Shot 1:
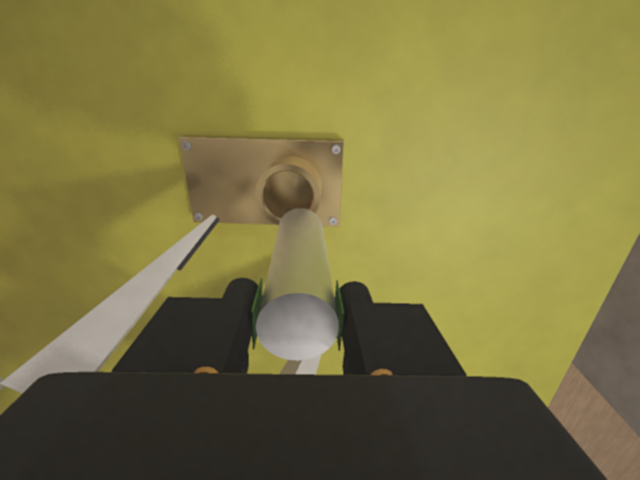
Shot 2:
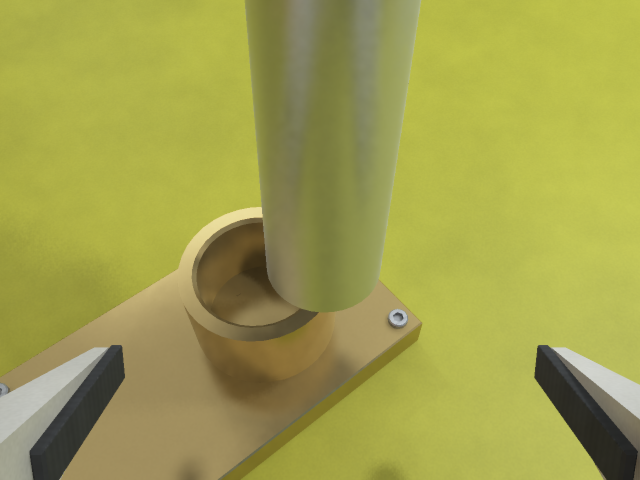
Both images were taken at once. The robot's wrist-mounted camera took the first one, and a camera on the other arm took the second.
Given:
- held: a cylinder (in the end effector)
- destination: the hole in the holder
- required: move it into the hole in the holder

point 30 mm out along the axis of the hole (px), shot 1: [280, 212]
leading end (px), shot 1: [300, 229]
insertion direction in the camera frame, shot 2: [0.01, 0.58, 0.82]
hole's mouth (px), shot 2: [257, 269]
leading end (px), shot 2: [323, 265]
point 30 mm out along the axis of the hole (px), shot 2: [244, 200]
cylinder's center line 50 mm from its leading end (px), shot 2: [329, 98]
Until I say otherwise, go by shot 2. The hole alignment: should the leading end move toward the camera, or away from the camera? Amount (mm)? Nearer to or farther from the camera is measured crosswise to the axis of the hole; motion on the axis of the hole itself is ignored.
away, 9.5 mm
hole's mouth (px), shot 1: [287, 197]
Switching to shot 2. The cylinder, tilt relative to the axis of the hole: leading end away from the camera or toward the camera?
toward
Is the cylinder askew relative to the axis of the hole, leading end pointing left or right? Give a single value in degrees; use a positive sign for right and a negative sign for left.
-2
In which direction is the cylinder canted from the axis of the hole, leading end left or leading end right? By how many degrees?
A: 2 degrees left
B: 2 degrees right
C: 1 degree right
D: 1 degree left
A
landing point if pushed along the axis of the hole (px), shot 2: [323, 292]
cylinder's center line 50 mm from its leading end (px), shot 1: [299, 263]
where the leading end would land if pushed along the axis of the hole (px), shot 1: [302, 221]
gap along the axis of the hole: 13.4 mm
